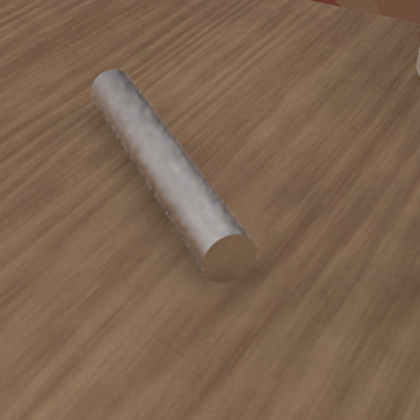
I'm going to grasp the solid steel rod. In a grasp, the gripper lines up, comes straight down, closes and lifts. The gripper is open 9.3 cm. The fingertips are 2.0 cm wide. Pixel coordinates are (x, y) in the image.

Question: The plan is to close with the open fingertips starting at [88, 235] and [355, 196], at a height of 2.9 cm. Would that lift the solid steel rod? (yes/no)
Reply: no
